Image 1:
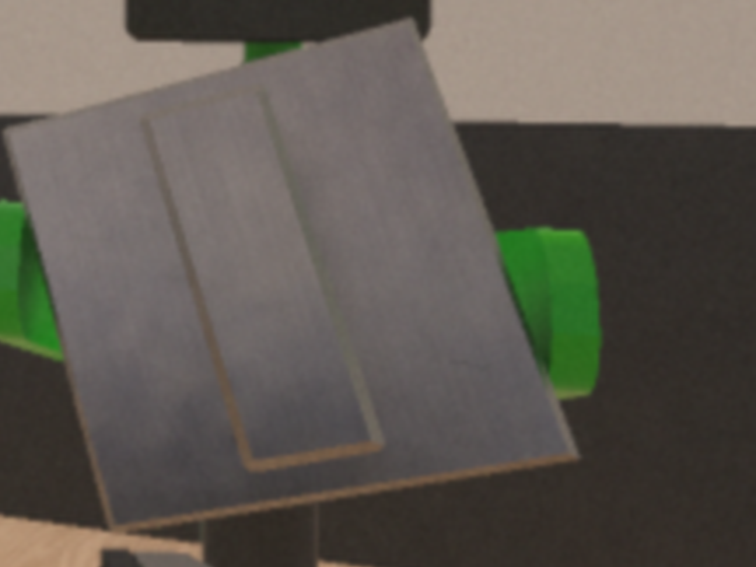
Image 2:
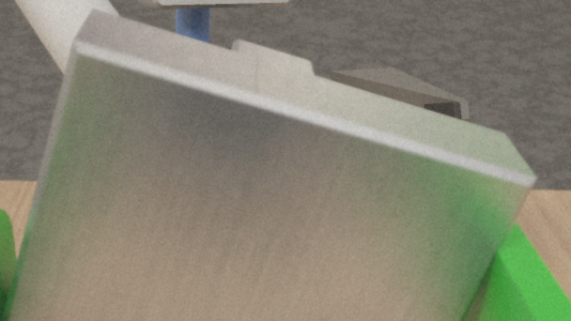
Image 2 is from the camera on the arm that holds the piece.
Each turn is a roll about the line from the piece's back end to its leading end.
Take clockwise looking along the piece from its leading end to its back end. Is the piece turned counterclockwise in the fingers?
Yes
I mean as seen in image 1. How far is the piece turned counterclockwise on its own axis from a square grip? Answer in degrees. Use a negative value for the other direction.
17
